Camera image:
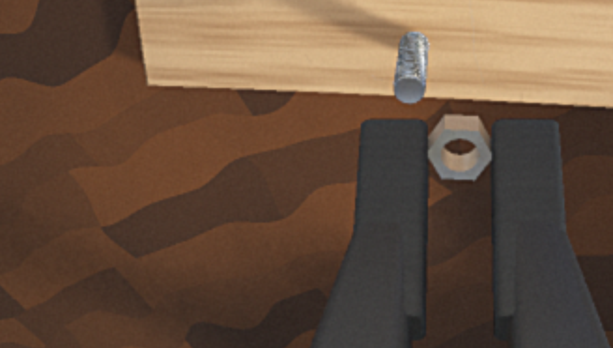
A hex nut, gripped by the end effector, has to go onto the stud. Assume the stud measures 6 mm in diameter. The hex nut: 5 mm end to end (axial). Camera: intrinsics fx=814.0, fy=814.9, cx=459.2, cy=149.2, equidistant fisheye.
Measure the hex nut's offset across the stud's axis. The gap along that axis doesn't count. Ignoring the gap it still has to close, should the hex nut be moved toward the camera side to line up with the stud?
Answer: Yes
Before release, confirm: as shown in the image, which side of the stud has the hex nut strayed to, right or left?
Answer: Right
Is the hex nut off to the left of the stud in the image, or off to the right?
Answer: It's off to the right.
